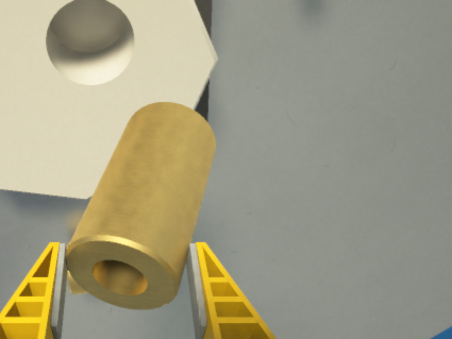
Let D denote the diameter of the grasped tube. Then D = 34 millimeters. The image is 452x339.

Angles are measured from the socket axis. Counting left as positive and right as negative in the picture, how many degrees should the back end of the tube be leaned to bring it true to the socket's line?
-21.7°
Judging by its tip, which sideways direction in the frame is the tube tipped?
Right
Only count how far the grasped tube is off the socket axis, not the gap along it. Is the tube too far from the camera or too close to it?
Too far from the camera, by 18.8 mm.
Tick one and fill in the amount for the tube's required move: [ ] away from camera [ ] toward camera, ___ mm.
Toward camera, 18.8 mm
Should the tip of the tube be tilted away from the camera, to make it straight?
No
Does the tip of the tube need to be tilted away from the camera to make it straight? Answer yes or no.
no
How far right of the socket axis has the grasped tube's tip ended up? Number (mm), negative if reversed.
23.0
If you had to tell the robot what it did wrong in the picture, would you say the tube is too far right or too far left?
I'd say it's too far right.
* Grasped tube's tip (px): [169, 143]
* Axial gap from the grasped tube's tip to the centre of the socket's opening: 45.3 mm
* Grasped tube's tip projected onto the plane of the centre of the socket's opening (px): [152, 75]
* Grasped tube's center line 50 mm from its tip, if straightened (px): [195, 250]
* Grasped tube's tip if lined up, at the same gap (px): [97, 113]
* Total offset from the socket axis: 29.7 mm
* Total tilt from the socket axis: 22.2°
